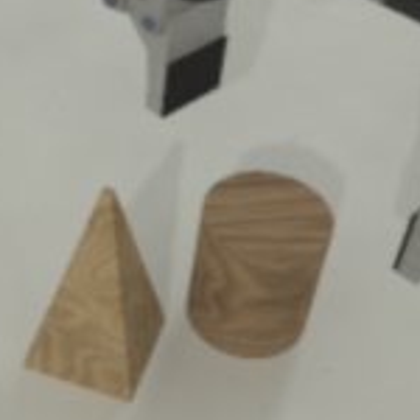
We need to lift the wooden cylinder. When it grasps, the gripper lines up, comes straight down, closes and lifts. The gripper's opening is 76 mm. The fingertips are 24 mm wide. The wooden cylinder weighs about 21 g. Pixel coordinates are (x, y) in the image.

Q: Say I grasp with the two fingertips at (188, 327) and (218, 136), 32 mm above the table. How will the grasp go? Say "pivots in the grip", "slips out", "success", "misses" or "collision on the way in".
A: success
